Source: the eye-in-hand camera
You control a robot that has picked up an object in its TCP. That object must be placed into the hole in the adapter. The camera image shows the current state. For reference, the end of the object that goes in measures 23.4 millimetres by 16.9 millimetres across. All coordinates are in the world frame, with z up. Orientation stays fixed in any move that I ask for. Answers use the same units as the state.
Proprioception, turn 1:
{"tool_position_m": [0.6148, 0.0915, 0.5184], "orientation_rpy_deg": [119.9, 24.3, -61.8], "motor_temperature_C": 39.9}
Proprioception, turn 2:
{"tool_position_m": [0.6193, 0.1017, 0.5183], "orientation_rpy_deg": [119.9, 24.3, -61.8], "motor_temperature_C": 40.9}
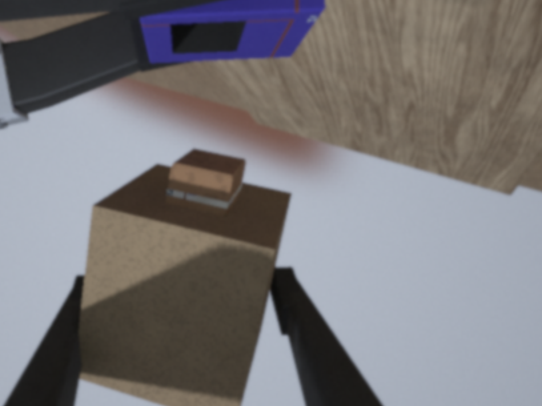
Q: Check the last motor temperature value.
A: 40.9 C
